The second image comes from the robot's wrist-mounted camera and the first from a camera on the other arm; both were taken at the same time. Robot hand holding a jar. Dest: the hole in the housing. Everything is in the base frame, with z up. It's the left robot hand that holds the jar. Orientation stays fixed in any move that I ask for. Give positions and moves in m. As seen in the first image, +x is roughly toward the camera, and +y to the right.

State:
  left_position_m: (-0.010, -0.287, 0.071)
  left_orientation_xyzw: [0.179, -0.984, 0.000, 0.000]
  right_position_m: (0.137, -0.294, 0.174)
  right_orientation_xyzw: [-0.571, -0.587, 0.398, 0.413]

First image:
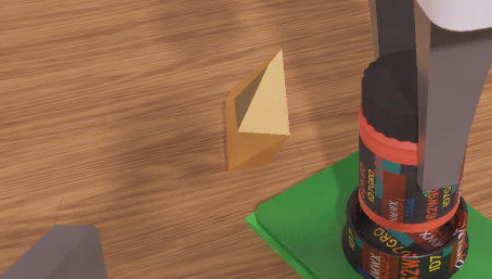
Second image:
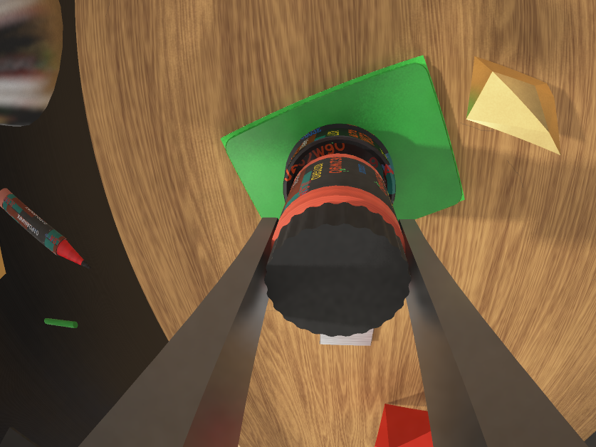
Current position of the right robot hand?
(0.137, -0.294, 0.174)

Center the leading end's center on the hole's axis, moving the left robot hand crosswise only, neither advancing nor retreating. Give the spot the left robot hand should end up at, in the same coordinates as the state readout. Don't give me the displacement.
(-0.010, -0.287, 0.071)
